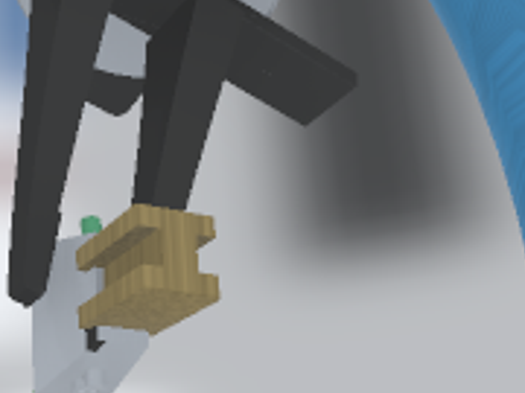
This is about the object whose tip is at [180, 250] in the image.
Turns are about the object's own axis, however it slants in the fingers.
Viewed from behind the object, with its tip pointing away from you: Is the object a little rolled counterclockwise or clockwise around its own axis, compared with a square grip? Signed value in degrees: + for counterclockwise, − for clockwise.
-16.5
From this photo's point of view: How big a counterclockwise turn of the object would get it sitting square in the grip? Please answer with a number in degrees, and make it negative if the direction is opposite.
-16.5
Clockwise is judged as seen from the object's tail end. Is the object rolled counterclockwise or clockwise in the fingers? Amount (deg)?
Clockwise, 16.5 deg
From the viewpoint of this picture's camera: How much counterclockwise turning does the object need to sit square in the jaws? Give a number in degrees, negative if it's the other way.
-16.5
